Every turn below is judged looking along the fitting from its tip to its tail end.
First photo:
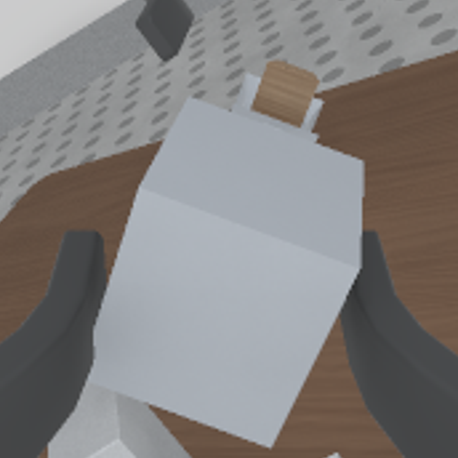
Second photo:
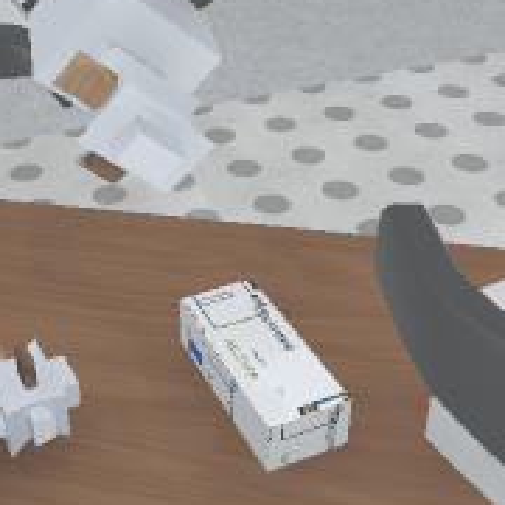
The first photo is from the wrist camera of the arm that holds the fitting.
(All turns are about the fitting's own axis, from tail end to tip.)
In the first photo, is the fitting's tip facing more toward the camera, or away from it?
Away

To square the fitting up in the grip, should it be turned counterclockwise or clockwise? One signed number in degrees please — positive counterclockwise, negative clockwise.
-18
